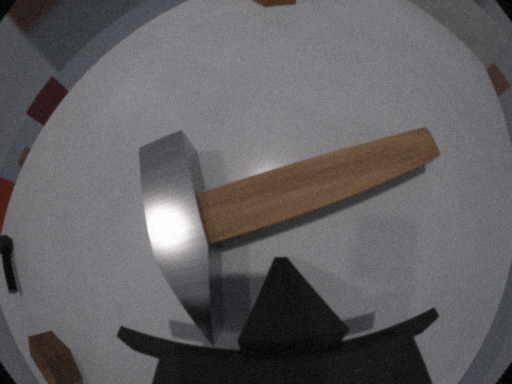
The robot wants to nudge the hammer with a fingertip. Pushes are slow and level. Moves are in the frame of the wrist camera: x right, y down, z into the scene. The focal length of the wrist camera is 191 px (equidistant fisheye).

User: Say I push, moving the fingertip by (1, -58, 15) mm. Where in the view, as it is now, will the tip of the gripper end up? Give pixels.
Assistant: (279, 157)

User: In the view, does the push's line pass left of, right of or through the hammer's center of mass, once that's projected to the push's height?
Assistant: Right of it

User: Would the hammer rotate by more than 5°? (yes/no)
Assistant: yes
